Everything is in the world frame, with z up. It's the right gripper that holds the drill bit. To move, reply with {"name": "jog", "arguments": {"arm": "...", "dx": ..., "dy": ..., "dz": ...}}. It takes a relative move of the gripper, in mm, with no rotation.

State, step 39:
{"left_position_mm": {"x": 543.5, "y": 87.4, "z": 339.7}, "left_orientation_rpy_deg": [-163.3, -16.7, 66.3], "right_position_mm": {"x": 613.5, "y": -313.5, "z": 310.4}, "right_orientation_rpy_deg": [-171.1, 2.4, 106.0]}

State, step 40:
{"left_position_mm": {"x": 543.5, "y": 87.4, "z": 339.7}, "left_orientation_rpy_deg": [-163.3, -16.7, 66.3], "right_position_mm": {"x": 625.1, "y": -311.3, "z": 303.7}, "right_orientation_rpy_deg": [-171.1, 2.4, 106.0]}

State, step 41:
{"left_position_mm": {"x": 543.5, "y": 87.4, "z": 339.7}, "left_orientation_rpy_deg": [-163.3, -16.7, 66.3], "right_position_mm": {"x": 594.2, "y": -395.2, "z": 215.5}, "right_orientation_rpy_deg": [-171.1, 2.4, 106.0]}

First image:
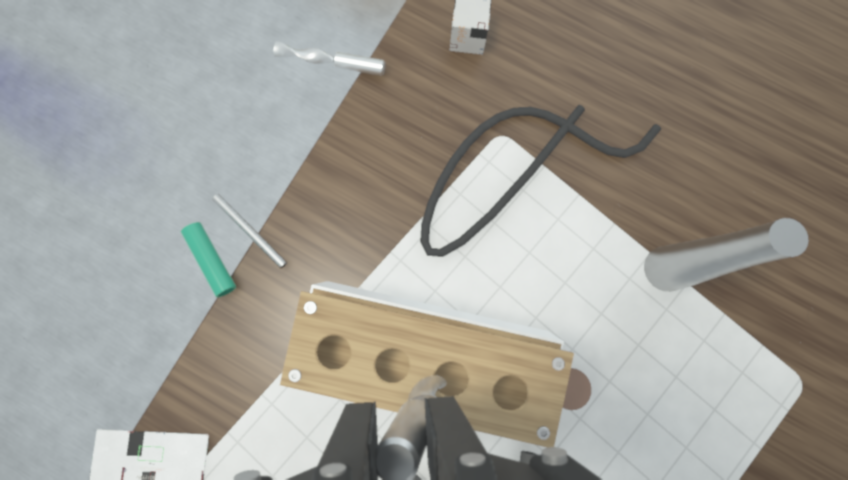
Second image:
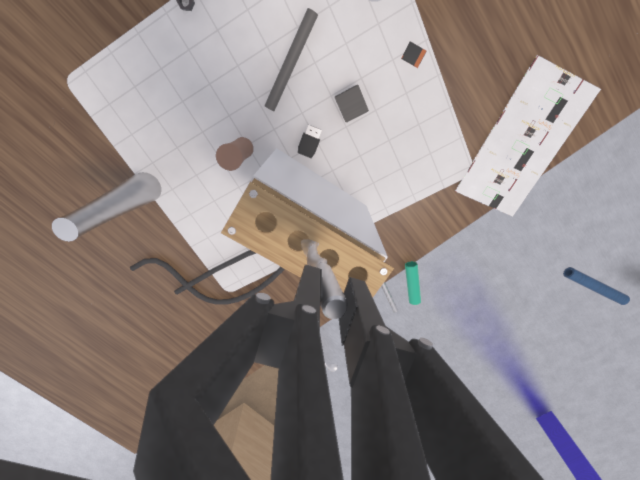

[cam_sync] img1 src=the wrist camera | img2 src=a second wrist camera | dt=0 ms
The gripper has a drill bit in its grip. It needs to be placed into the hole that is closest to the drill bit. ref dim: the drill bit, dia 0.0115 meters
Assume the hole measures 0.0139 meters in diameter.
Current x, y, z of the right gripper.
{"x": 594.2, "y": -395.2, "z": 215.5}
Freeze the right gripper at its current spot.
{"name": "jog", "arguments": {"arm": "right", "dx": 0.0, "dy": 0.0, "dz": 0.0}}
